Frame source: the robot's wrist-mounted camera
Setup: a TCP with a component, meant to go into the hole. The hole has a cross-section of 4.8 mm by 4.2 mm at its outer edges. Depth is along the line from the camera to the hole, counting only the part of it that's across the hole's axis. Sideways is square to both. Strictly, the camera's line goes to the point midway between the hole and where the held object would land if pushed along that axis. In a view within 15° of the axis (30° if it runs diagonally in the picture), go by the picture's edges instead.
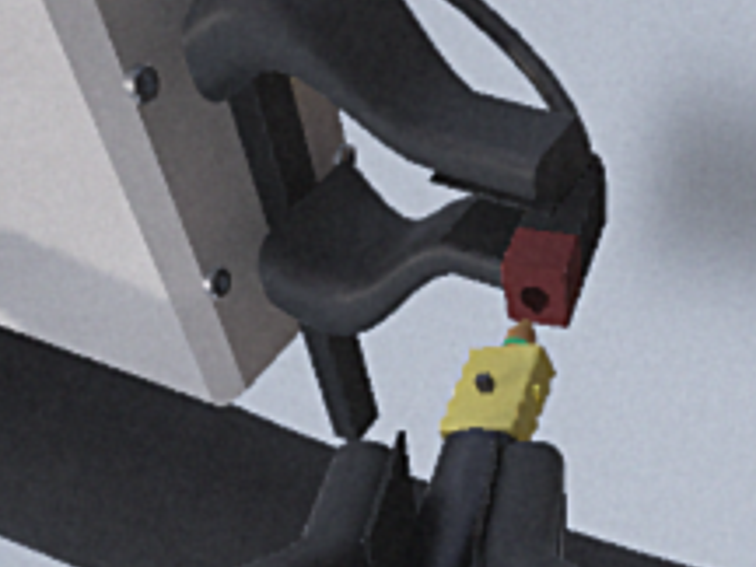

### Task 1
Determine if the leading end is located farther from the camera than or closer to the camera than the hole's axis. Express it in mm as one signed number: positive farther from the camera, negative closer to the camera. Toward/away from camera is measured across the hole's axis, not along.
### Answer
-3.6
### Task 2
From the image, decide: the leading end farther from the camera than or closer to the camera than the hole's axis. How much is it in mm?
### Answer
closer, 3.6 mm
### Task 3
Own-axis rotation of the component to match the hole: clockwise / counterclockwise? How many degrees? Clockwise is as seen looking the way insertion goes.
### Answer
Hard to tell from this view: somewhere between 23° clockwise and 11° counterclockwise. A closer look or another angle would help.
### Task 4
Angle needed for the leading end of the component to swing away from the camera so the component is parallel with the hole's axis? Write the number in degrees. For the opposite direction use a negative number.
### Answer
1
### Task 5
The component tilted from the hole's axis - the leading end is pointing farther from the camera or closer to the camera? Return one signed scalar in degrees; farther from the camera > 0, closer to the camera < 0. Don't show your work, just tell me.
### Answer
-1
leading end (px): (527, 323)
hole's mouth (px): (535, 298)
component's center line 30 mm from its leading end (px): (455, 515)
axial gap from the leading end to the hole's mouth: 8.2 mm
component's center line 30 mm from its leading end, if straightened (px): (453, 511)
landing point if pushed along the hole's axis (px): (544, 280)
